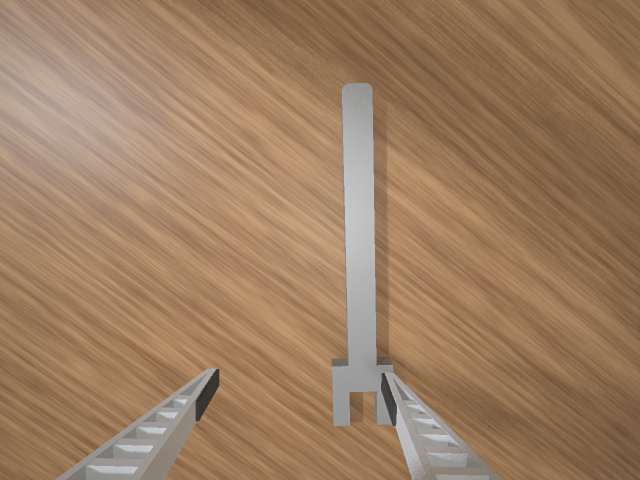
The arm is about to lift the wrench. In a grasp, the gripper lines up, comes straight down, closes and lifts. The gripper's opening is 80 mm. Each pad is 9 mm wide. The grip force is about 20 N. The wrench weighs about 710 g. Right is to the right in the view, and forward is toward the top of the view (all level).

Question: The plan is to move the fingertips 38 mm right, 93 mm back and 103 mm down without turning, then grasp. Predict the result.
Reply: It swings in the fingers, since they grip too far from its center of mass.

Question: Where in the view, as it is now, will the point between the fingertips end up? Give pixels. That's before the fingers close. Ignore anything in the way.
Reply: (354, 416)

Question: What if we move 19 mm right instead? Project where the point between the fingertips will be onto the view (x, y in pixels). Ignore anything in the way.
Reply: (339, 379)

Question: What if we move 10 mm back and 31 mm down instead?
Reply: (303, 366)

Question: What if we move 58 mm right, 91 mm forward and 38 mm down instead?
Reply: (402, 195)

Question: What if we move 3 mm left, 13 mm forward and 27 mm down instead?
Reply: (297, 331)

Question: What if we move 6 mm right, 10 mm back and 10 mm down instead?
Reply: (312, 386)

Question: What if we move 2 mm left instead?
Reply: (296, 378)

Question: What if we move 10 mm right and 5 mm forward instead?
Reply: (321, 369)

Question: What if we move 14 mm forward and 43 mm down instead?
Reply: (304, 320)
